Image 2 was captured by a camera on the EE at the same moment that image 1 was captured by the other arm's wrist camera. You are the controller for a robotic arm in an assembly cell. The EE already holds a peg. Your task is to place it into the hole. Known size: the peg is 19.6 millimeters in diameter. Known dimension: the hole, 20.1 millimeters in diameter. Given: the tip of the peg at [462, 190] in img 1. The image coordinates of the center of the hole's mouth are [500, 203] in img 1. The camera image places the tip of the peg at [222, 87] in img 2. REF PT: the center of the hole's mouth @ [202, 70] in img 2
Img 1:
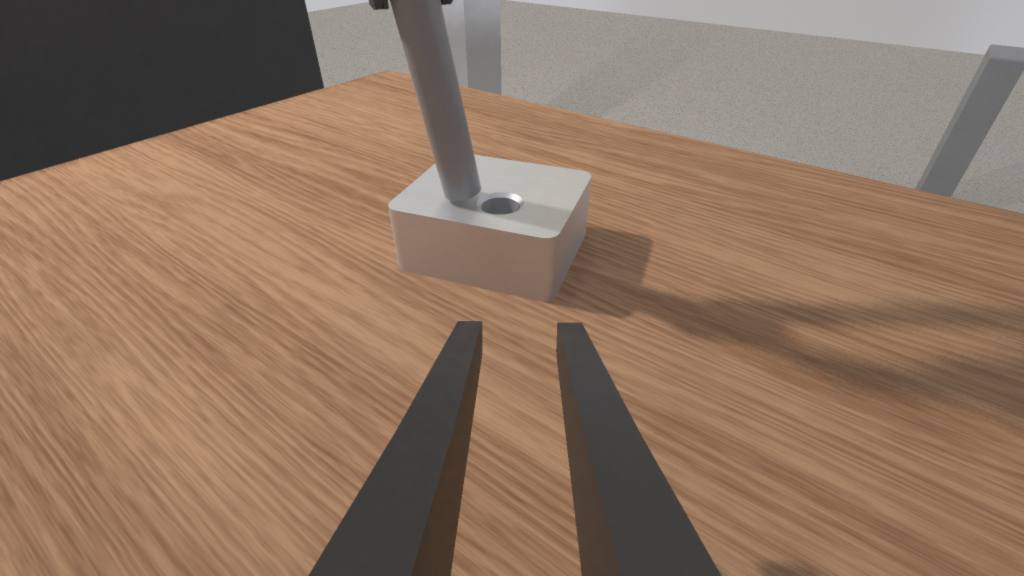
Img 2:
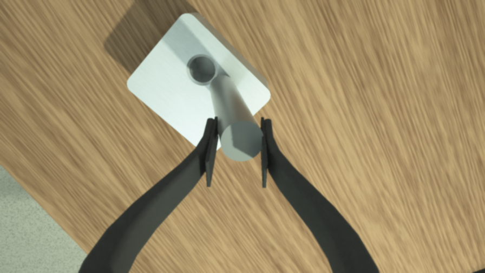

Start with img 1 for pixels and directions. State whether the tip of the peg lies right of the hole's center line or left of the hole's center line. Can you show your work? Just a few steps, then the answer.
Tip at [462, 190], hole at [500, 203]
Gap along the axis ≈ 4.5 mm
Pushed straight in, it lands at [463, 198]
Its miss has a component of 37.0 px left
Scale that way ≈ 1.95 px/mm
Offset = 37.0 / 1.95 = 19.0 mm
Answer: left
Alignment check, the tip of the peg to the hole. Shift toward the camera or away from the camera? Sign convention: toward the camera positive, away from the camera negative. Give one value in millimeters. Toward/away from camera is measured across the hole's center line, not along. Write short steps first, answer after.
Img 1: tip at [462, 190], hole at [500, 203]
Img 2: tip at [222, 87], hole at [202, 70]
Let g be the gap along the axis, d the offset away from img 1's camera, and s the offset to the right in img 1
s ≈ -18.9 mm
In img 1 it looks 6.6 mm out along the axis: 0.88 g + 0.47 d + 0.02 s = 6.6
In img 2 it looks 1.0 mm out along the axis: 0.24 g + 0.92 d + 0.31 s = 1.0
Solving: g = 4.6 mm, d = 6.3 mm
Answer: +6.3
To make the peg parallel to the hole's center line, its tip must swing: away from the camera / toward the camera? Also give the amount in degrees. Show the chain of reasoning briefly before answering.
If it were straight, the peg would be seen about 64° from end-on
It's seen about 60° from end-on
Its back end leans 64 - 60 = 4° toward the camera, so its tip points away from the camera
Answer: toward, 4°
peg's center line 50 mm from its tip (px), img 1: [438, 94]
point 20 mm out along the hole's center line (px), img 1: [499, 166]
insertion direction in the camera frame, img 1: [0.00, 0.79, 0.61]
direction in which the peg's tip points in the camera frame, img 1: [0.15, 0.73, 0.66]
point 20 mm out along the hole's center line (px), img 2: [197, 75]
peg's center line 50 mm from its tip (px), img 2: [229, 106]
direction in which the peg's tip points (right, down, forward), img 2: [-0.14, -0.37, 0.92]
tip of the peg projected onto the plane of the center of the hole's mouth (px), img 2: [222, 86]
